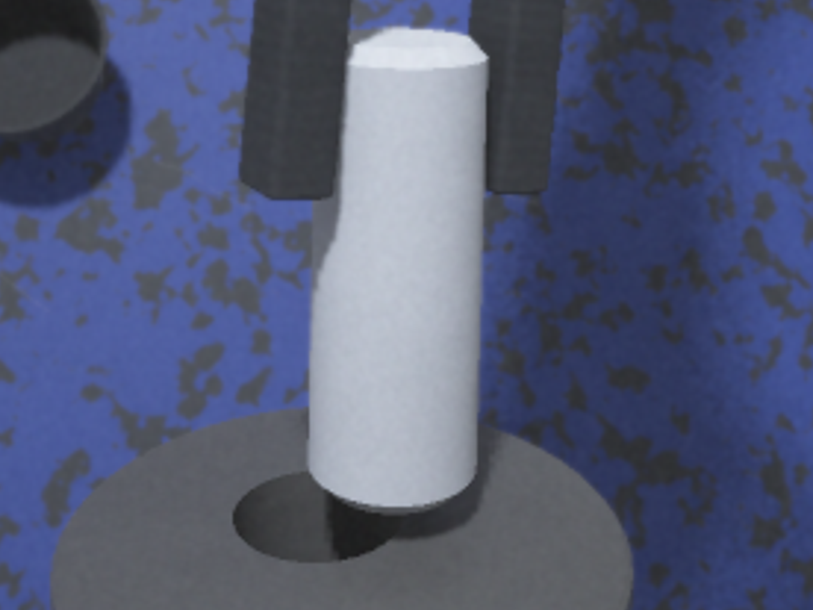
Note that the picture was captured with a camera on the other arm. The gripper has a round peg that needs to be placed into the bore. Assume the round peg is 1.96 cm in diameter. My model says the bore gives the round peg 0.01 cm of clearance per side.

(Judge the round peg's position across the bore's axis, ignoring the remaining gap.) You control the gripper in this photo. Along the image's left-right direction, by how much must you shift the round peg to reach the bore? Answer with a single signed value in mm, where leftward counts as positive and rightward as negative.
+9 mm
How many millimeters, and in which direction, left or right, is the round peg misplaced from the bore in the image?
9 mm, right
